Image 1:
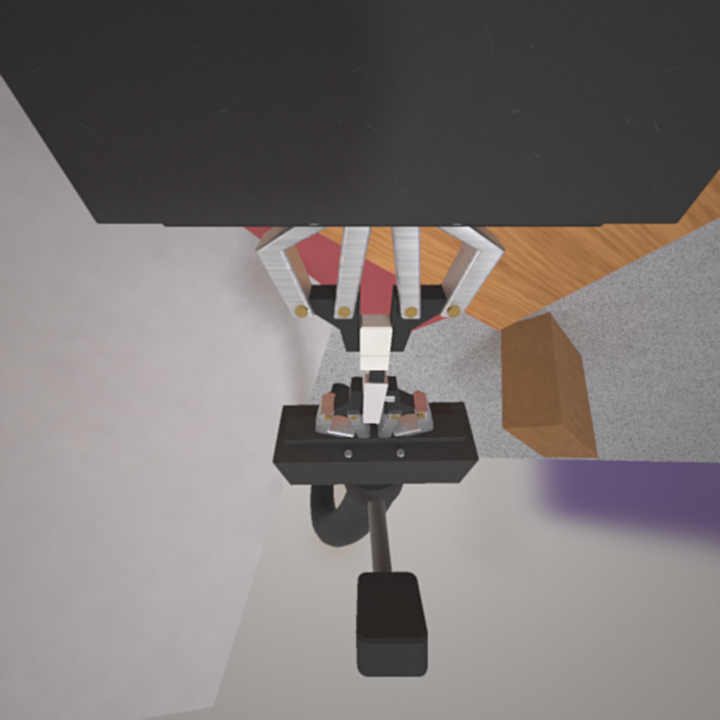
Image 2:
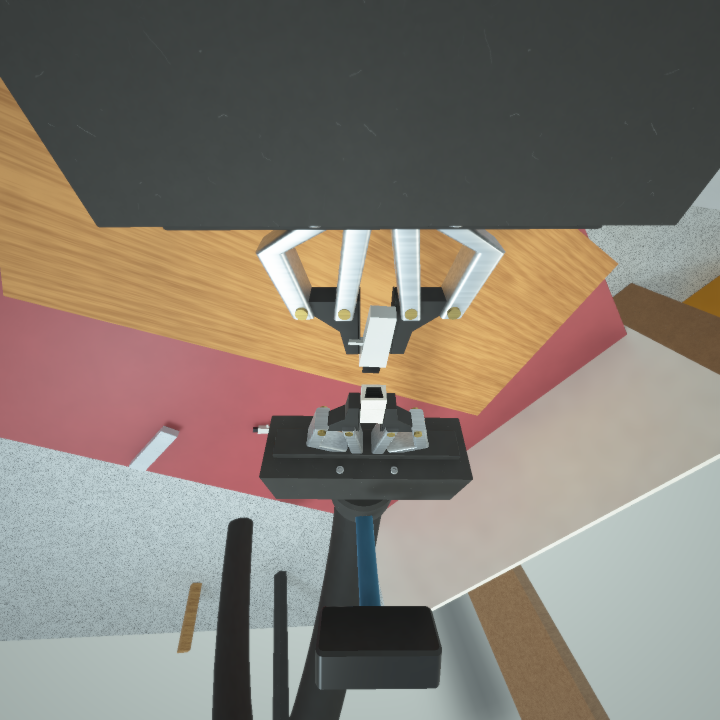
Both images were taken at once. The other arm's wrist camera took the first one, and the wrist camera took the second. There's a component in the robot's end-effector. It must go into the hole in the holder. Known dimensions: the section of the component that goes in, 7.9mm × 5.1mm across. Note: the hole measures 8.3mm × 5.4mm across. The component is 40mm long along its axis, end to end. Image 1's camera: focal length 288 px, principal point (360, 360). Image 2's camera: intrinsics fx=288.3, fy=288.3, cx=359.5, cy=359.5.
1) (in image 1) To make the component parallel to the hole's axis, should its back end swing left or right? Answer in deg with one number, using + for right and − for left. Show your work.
Leading end at (377, 367)
30 mm back along its center line: (372, 408)
If it were straight, that would be at (374, 402)
The difference has a component of 2.2 px left
At about 1.79 px/mm, that's 2.2 / 1.79 = 1.2 mm
Its back end leans asin(1.2 / 30) = 2° that way, so its leading end points right
So: 2
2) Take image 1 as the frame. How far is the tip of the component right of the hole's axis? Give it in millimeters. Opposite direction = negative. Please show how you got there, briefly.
Leading end at (377, 367), hole at (373, 362)
Gap along the axis ≈ 10.6 mm
Pushed straight in, it lands at (378, 352)
Its miss has a component of 3.9 px right
Scale that way ≈ 2.2 px/mm
Offset = 3.9 / 2.2 = 1.8 mm
So: 1.8
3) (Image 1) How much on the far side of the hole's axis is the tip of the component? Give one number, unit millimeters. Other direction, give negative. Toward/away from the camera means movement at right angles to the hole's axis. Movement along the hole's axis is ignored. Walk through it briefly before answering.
Image 1: leading end at (377, 367), hole at (373, 362)
Image 2: leading end at (370, 368), hole at (373, 392)
Let g be the gap along the axis, d the offset away from image 1's camera, and s the offset to the right in image 1
s ≈ 1.8 mm
In image 1 it looks 2.5 mm out along the axis: 0.68 g - 0.74 d + 0.01 s = 2.5
In image 2 it looks 10.6 mm out along the axis: 0.54 g + 0.82 d - 0.19 s = 10.6
Solving: g = 10.6 mm, d = 6.4 mm
So: 6.4
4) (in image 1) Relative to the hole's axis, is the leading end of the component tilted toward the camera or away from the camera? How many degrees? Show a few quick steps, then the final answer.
Leading end at (377, 367)
30 mm back along its center line: (372, 408)
If it were straight, that would be at (374, 402)
The difference has a component of 5.9 px toward the camera
At about 1.49 px/mm, that's 5.9 / 1.49 = 4.0 mm
Its back end leans asin(4.0 / 30) = 8° that way, so its leading end points away from the camera
So: away, 8 degrees
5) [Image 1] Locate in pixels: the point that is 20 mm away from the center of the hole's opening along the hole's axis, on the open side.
(372, 389)
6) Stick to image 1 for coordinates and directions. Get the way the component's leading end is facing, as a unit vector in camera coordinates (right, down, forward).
[0.05, -0.77, -0.64]
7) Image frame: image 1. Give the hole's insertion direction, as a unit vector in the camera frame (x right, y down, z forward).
[0.00, -0.68, -0.73]
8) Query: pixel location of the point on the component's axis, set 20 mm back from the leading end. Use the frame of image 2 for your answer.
(375, 343)
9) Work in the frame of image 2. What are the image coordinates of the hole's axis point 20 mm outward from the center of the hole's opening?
(377, 367)
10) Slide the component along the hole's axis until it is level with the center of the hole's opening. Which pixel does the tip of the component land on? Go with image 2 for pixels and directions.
(368, 381)
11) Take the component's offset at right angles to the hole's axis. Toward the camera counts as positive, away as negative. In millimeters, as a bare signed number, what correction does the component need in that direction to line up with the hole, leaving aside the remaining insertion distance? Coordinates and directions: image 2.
5.9
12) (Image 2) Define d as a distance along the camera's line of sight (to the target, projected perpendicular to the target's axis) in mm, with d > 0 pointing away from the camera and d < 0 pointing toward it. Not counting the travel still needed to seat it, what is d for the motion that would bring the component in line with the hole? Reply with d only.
-5.9
